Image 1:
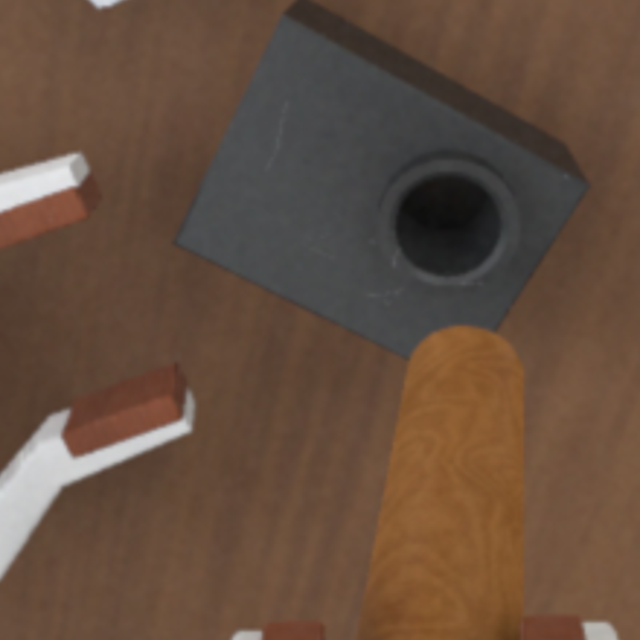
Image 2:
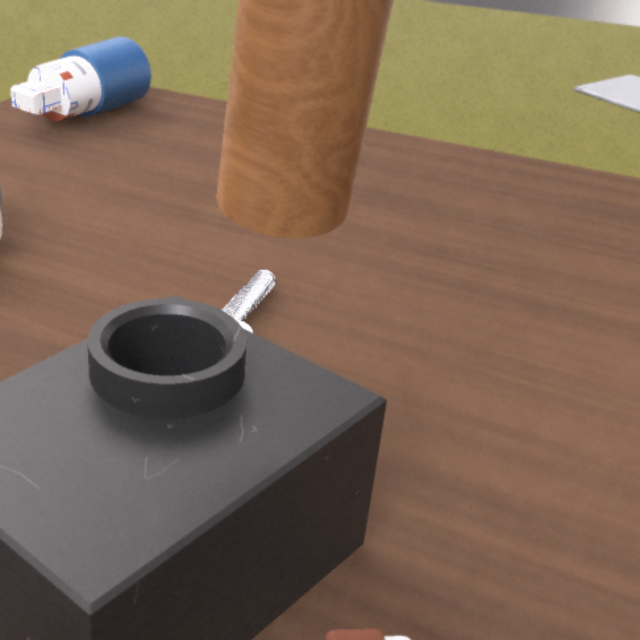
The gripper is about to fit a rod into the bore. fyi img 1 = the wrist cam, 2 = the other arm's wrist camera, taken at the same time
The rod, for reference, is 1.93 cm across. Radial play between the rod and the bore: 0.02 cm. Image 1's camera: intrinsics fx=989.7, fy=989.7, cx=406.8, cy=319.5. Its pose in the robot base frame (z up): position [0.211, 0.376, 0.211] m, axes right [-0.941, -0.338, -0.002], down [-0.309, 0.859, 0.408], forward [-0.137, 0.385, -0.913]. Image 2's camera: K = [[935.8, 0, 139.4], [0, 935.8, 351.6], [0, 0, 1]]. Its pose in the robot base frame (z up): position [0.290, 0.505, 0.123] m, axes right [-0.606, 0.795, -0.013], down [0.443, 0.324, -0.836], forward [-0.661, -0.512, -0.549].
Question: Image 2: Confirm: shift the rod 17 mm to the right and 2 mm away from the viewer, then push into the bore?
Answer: No. That move goes the wrong way. Tilt the rod's tail end 4 degrees to the left and 7 degrees away from the viewer, pivoting on its tip. Move the rod 17 mm to the left and 2 mm away from the viewer. Then slide it straight in.
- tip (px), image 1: x=465, y=376
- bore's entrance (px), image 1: x=448, y=229
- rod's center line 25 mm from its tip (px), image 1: x=456, y=469
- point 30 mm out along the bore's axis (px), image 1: x=455, y=292
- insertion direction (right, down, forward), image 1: [0.00, -0.41, 0.91]
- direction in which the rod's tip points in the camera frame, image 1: [0.10, -0.49, 0.87]
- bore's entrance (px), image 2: x=166, y=337
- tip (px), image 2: x=281, y=202
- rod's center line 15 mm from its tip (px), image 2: x=297, y=107
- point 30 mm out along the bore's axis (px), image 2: x=167, y=166
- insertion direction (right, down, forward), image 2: [0.01, 0.84, 0.55]
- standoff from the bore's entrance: 25 mm
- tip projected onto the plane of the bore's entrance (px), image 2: x=270, y=346
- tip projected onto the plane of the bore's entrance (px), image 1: x=458, y=314
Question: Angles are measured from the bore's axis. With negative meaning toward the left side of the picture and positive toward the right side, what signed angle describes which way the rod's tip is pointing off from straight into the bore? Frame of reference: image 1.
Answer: +6°
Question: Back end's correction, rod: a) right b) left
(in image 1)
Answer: a
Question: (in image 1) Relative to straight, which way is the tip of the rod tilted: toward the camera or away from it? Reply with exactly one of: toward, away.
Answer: toward
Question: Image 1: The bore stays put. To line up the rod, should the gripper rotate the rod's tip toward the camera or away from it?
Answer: Rotate the tip 4° away from the camera.
